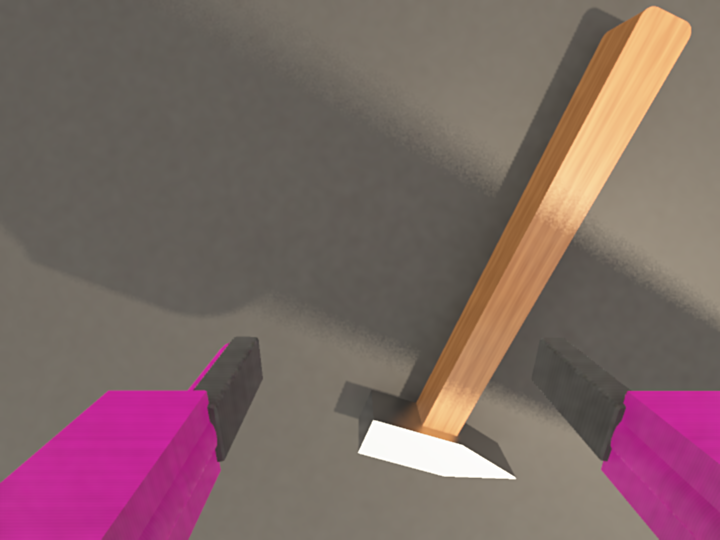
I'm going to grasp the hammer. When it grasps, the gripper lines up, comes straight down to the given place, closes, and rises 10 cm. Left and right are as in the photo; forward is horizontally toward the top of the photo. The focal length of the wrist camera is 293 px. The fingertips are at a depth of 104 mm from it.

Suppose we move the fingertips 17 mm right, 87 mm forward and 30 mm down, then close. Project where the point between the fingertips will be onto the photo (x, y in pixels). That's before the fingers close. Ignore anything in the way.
(443, 104)

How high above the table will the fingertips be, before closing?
8 mm

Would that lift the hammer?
No.
